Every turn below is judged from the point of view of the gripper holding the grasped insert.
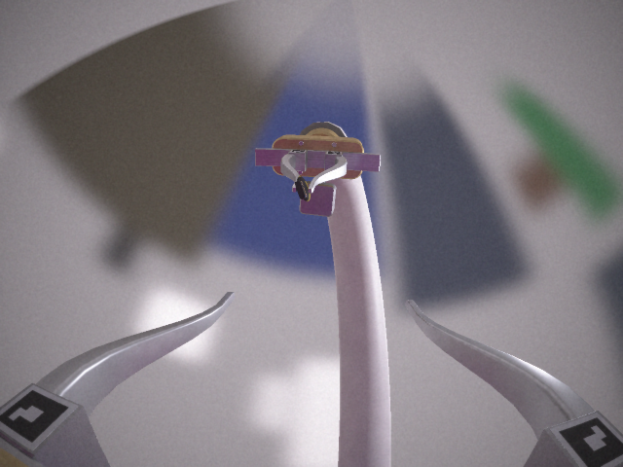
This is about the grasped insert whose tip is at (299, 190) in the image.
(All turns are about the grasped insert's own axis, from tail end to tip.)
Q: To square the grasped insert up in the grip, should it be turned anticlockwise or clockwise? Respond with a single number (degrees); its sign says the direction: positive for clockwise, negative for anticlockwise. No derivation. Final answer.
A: -22
